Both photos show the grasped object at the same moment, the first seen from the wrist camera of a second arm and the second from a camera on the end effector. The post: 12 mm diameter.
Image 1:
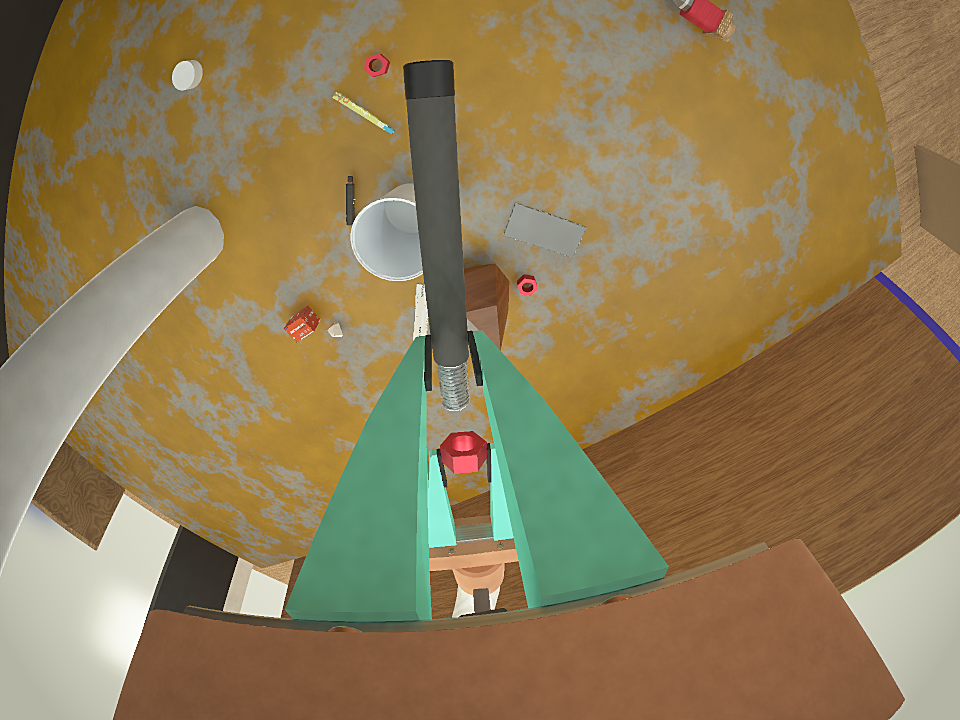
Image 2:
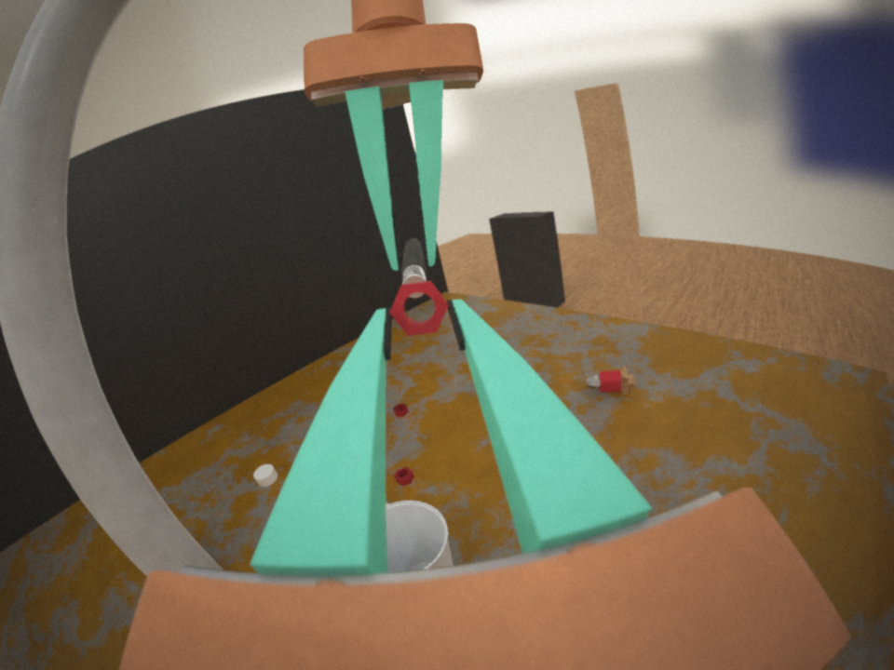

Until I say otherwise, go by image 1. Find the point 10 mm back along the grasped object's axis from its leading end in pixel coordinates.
(464, 459)

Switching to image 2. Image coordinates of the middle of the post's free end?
(414, 286)

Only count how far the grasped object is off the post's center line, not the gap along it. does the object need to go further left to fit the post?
yes

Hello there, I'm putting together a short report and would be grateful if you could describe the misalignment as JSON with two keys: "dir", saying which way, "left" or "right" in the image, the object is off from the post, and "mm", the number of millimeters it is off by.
{"dir": "right", "mm": 2}

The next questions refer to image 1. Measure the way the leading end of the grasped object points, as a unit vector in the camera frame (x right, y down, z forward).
[-0.03, -0.90, -0.43]

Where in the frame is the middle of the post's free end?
(455, 402)

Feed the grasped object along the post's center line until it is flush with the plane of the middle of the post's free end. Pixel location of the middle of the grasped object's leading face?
(459, 399)

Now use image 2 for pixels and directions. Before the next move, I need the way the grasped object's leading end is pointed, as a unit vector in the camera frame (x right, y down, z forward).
[-0.04, -0.17, 0.99]

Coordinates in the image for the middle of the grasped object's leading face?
(419, 306)

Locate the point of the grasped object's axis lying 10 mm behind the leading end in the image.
(419, 308)

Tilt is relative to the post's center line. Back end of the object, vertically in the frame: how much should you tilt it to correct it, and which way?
12.5°, down

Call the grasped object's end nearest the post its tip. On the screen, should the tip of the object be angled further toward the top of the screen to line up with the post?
Yes

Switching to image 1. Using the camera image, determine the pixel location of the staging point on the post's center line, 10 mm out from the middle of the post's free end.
(457, 418)

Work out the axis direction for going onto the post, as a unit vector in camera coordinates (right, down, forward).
[-0.03, -0.79, -0.62]

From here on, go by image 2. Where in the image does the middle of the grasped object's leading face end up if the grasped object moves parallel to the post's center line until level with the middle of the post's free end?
(418, 288)

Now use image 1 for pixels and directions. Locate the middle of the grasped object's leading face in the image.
(463, 443)

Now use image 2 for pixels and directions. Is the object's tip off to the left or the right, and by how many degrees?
The right, 2.8°

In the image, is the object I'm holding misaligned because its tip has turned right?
Yes

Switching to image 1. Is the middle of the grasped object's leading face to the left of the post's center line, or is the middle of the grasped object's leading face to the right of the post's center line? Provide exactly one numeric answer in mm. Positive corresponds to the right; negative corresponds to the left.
+2

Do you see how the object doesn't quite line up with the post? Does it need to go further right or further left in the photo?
It needs to go further left.
